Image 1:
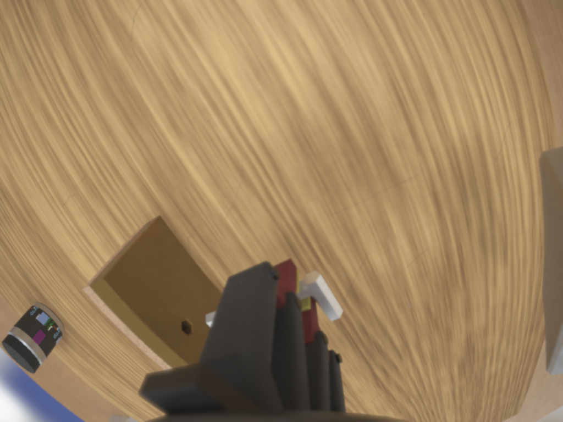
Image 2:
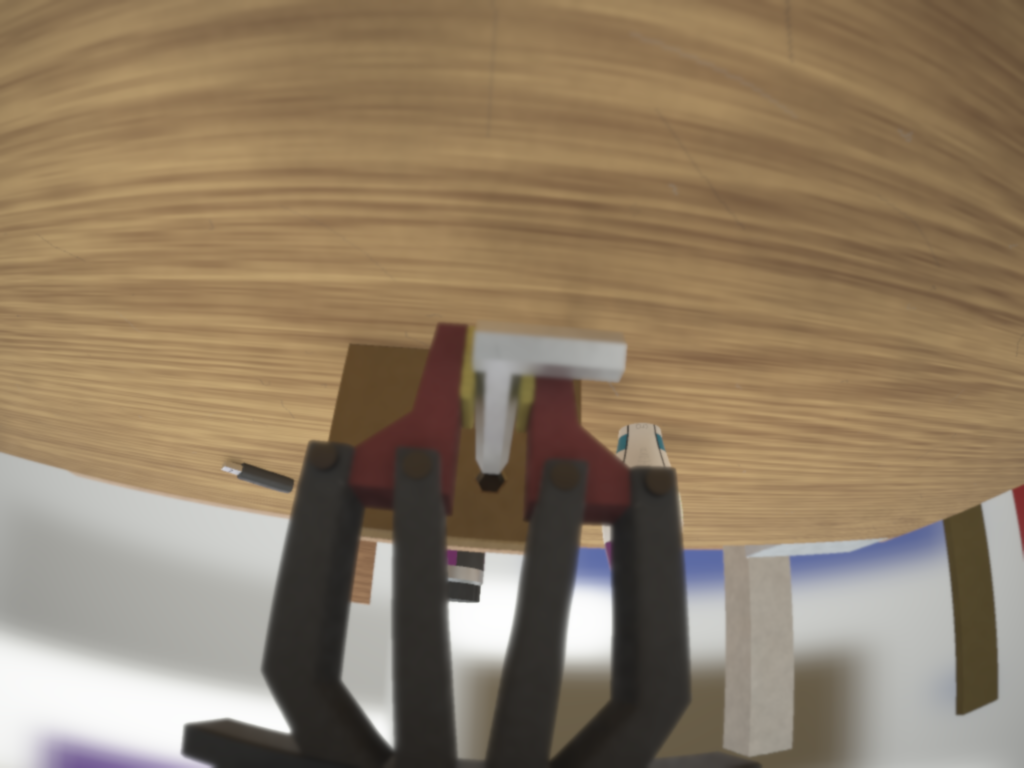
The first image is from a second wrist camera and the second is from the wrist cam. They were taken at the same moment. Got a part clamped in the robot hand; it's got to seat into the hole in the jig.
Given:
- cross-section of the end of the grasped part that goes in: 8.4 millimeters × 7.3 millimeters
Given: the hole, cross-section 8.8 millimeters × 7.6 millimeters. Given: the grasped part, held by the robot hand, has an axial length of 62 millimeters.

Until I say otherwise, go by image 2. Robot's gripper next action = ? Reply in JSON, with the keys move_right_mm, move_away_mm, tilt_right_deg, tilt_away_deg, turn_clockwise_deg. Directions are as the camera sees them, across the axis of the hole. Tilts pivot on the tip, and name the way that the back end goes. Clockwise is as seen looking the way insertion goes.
{"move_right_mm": 0.0, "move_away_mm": 0.0, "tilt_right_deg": 0, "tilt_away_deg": 0, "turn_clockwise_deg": 0}
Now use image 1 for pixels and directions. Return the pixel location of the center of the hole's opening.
(187,327)
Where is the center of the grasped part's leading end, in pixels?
(210,320)
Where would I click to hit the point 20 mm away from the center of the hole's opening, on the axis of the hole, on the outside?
(215,318)
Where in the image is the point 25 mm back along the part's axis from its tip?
(250,307)
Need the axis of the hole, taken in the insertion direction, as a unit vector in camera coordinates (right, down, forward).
[-0.86, 0.41, 0.28]
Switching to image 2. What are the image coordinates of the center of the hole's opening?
(490,478)
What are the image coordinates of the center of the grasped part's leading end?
(491,460)
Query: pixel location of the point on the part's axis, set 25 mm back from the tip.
(494,424)
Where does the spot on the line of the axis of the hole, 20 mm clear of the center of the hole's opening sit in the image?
(492,456)
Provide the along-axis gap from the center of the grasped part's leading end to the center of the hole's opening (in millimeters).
16.1
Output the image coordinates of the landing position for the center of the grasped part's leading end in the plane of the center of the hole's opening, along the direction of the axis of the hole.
(490,478)
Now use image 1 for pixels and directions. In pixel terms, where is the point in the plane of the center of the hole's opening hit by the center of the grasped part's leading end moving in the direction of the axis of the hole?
(187,327)
